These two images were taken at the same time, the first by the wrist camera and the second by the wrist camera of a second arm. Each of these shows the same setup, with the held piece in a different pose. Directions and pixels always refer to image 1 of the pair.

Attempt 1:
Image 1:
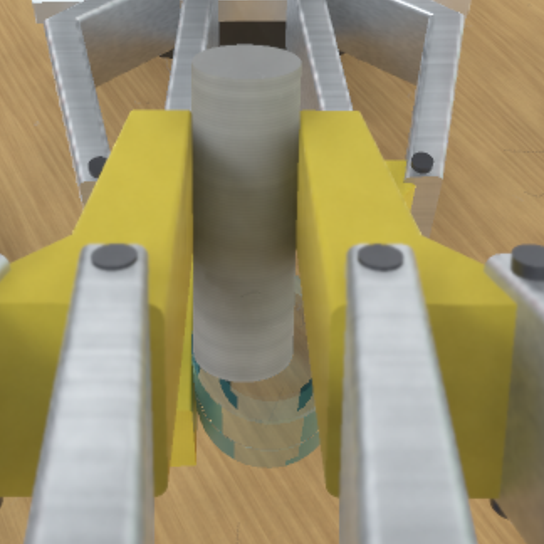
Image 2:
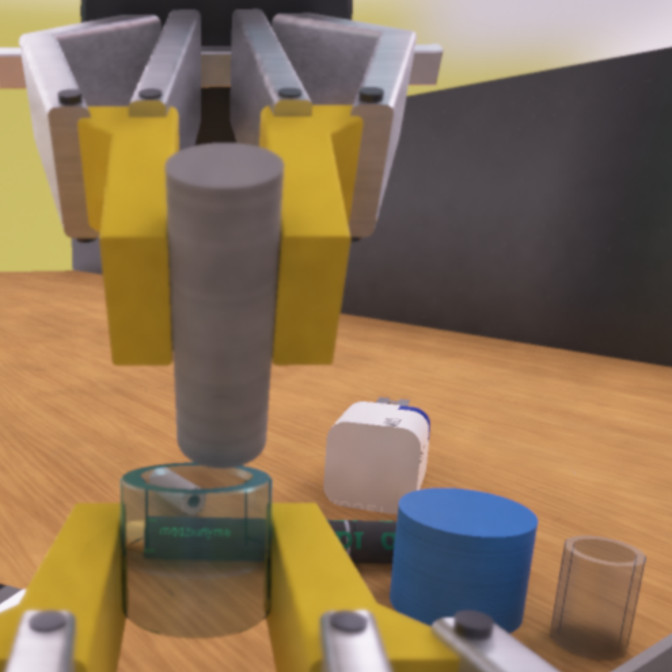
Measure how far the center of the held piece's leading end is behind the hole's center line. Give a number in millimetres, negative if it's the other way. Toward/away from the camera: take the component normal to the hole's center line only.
-4
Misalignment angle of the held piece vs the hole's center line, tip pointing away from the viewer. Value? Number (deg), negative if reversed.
-32
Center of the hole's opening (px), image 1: (269, 341)

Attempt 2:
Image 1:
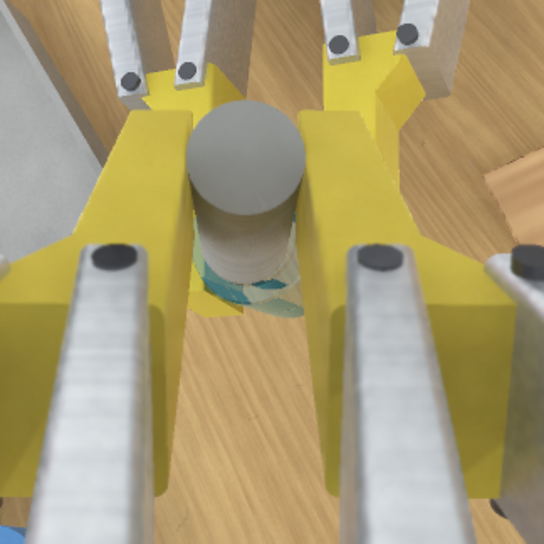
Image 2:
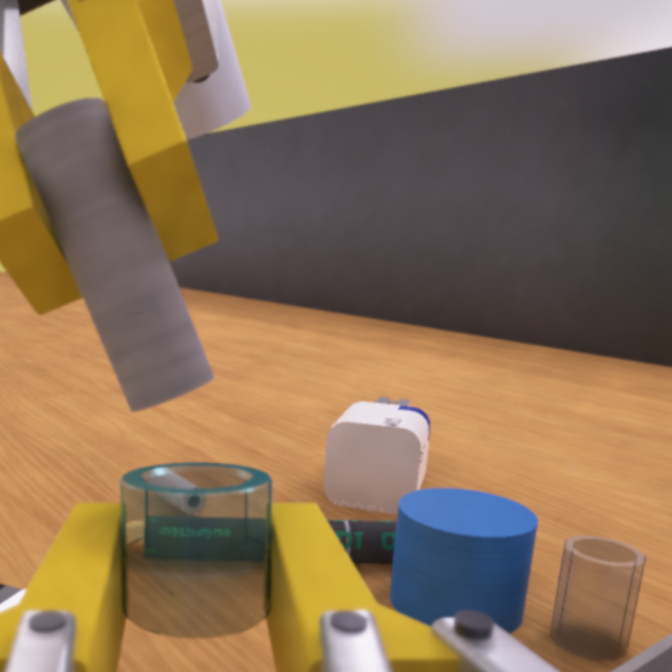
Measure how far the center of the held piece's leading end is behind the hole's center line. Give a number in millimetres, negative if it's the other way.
-5
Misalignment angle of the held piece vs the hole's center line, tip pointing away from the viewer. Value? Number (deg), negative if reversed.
18
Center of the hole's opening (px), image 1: (250, 235)
